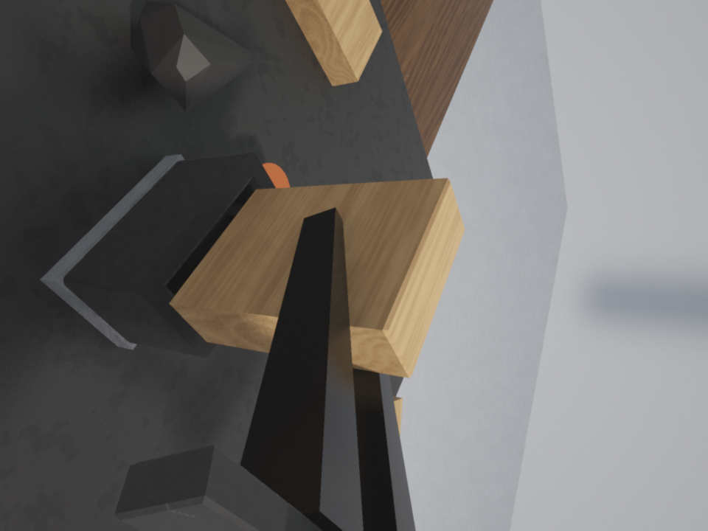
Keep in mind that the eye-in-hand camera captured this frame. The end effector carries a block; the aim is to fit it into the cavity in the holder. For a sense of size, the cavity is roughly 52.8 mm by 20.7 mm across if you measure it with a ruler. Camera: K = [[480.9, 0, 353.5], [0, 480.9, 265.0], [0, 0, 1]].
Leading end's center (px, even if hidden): (230, 261)
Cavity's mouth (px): (230, 250)
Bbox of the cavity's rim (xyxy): [169, 182, 277, 325]
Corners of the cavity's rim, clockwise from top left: (252, 182), (277, 222), (205, 325), (169, 286)
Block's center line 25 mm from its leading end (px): (288, 264)
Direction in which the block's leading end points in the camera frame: [-0.85, -0.04, 0.53]
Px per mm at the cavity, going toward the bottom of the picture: 2.7
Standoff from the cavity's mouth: 9.8 mm
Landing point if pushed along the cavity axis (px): (211, 260)
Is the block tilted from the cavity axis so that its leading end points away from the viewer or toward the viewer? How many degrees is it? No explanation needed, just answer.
0°
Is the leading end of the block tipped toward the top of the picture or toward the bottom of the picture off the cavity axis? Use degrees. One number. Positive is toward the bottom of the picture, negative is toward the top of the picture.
0
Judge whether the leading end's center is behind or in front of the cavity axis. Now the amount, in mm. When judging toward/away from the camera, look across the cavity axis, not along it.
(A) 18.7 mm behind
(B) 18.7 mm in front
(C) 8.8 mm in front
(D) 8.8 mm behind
C
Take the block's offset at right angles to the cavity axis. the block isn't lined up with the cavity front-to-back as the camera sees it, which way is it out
forward, toward the camera
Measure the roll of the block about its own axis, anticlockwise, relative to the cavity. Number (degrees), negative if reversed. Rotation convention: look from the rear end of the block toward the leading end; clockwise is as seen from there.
1
